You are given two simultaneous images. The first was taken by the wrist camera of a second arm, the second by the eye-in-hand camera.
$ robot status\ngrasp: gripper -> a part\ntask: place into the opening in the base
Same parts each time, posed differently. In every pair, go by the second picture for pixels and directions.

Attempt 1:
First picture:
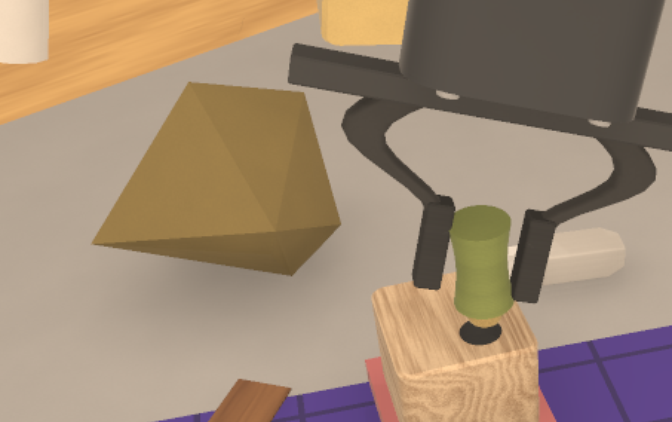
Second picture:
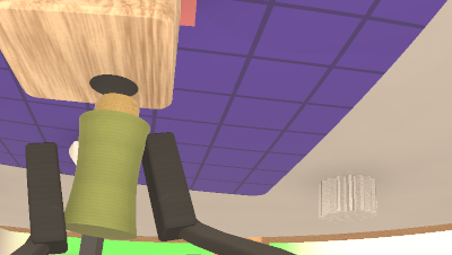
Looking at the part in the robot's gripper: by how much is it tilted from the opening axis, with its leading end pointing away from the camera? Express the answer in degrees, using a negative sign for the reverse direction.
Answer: 0
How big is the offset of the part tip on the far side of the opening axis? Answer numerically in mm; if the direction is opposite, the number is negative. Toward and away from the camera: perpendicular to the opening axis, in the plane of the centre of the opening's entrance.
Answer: -0.8
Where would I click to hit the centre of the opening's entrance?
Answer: (113, 86)

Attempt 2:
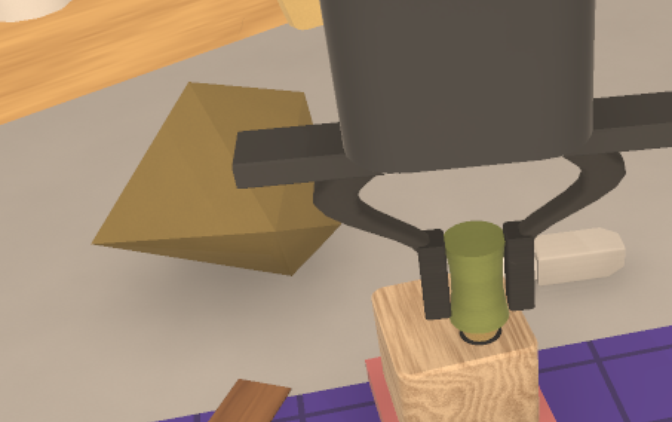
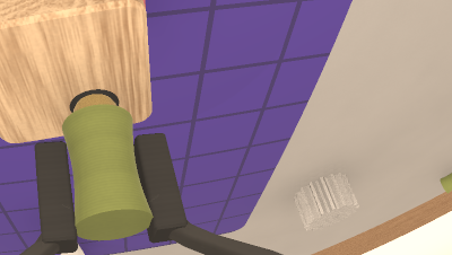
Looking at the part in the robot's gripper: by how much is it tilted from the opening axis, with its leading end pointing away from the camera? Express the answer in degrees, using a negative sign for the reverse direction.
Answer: 0
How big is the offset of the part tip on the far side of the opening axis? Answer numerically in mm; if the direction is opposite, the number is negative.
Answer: 0.0
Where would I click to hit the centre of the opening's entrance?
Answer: (94, 105)

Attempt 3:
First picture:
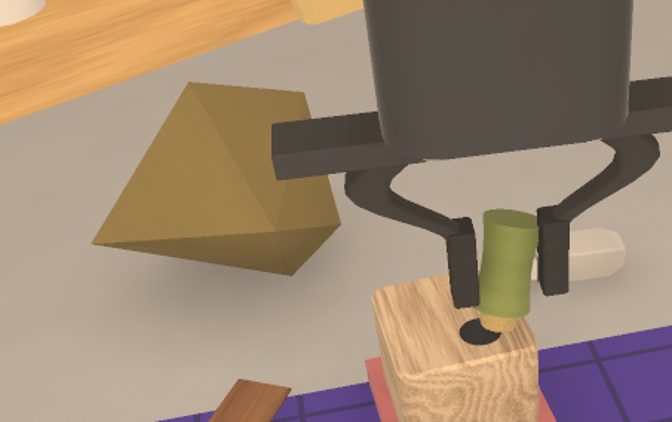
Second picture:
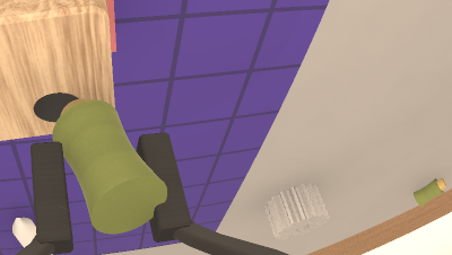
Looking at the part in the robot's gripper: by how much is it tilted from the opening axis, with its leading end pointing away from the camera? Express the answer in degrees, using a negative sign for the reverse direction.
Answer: +14
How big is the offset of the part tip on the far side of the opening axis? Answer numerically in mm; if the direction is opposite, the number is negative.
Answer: +0.9
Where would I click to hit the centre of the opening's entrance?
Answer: (57, 108)

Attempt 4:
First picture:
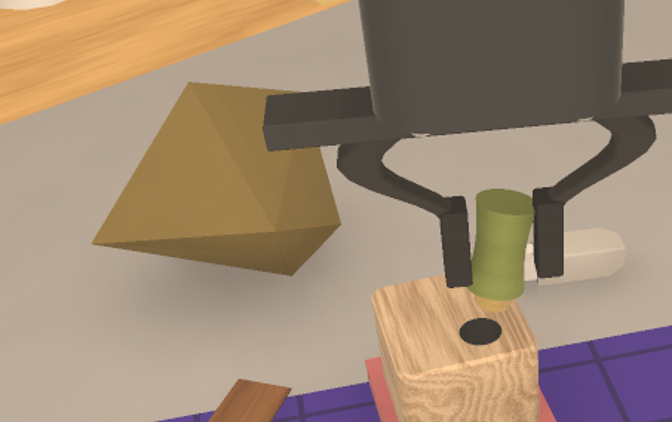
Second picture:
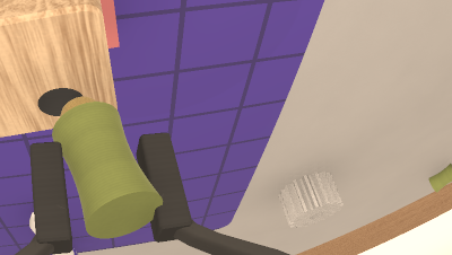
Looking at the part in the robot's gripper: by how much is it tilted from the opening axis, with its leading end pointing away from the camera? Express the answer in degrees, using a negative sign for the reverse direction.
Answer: +7
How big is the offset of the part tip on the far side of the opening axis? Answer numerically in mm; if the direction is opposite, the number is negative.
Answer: -3.7
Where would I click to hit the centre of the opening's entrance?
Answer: (61, 102)

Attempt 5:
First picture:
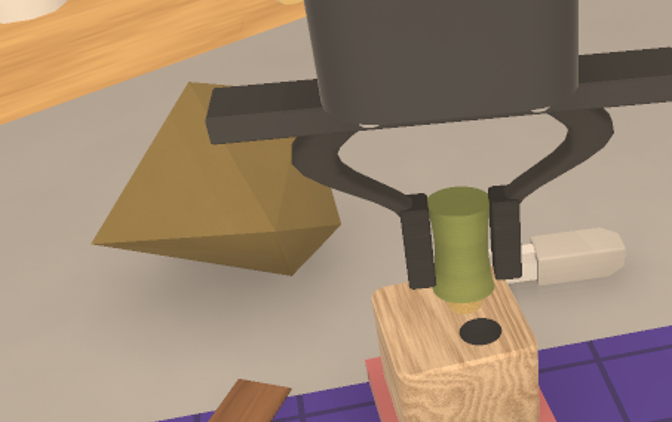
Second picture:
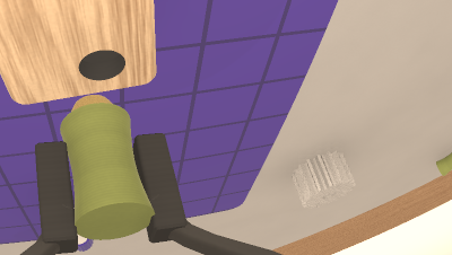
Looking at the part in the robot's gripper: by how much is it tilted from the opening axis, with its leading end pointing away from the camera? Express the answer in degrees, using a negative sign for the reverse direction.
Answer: +5
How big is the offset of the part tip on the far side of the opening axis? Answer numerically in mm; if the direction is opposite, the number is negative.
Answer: +1.2
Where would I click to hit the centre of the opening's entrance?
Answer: (102, 65)
